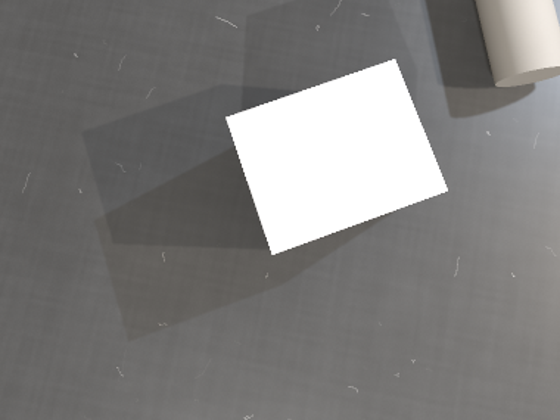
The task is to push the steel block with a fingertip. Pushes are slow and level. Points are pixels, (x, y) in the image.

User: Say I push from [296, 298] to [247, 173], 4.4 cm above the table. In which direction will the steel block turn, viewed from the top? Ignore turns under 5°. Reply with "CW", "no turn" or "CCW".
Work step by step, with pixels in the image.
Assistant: In the image, it goes mostly up.
The center of mass is at [329, 163]. Projected to the push's height, it's at [332, 159].
The push's line passes left of the center of mass.
Pushing up, left of the center of mass, turns it clockwise.
Answer: CW
